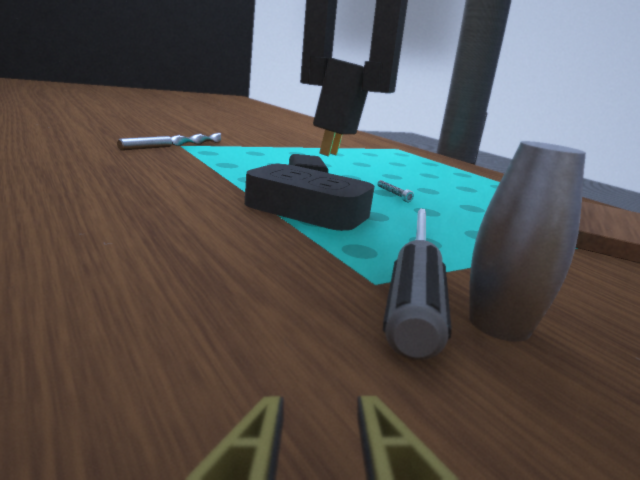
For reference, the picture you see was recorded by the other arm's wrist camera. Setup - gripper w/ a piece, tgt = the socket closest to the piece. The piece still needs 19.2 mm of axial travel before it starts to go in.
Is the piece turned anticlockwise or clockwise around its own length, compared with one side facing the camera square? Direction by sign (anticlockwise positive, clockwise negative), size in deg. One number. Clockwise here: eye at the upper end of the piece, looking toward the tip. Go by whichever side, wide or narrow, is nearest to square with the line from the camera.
-21
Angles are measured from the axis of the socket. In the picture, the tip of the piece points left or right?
left
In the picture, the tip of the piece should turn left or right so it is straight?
right
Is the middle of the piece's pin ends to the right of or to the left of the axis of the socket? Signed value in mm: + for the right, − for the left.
-3.1
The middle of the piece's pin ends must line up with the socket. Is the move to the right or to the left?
Right
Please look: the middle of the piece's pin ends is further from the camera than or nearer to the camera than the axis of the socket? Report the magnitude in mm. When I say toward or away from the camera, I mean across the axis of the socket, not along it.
Can't tell exactly from this view: somewhere between 14.0 mm nearer and 2.0 mm nearer. A closer look or another angle would help.
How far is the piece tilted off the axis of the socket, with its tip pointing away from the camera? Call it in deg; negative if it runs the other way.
-2
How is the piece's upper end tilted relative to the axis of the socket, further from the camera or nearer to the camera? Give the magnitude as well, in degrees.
Further, 2°
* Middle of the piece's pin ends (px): (328, 154)
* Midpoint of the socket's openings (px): (329, 183)
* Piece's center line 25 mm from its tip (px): (339, 113)
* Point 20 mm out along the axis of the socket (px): (333, 152)
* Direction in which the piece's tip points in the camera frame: [-0.25, 0.91, 0.32]
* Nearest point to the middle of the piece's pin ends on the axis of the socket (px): (333, 153)
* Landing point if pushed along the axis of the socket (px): (324, 185)
